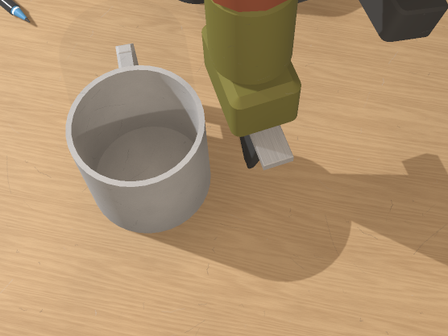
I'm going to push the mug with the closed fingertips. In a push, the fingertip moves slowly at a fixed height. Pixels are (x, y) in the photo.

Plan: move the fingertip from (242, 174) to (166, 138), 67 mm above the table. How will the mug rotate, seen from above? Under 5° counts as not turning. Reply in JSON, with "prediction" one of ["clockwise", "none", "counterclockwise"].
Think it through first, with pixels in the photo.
In the photo, it goes mostly left.
The center of mass is at (144, 149). Projected to the push's height, it's at (136, 123).
The push's line passes through the center of mass.
Pushing left, through the center of mass, slides it with almost no turn.
Answer: {"prediction": "none"}
